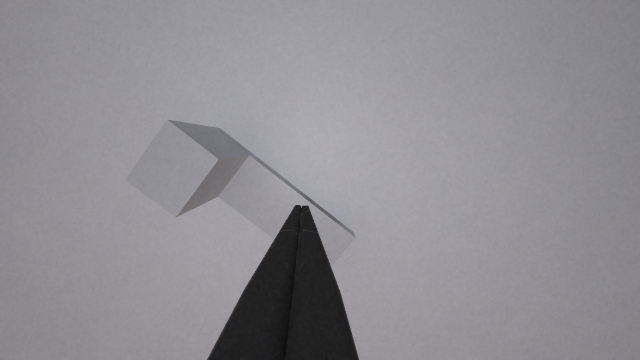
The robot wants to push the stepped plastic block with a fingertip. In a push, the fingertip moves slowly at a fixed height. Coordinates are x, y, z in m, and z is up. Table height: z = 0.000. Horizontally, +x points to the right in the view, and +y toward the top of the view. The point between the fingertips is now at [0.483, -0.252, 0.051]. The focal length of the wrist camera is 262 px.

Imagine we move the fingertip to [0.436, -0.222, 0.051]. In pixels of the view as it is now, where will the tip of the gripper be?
[208, 157]

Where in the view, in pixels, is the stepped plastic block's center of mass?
[237, 185]

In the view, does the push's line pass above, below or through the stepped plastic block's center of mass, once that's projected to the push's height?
Above it

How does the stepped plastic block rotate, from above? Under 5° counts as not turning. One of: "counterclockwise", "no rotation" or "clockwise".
counterclockwise

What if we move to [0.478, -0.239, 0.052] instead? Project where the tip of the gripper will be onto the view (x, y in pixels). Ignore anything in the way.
[291, 191]

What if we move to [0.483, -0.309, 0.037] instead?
[304, 302]

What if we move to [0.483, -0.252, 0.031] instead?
[304, 207]

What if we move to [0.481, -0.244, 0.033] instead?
[300, 194]
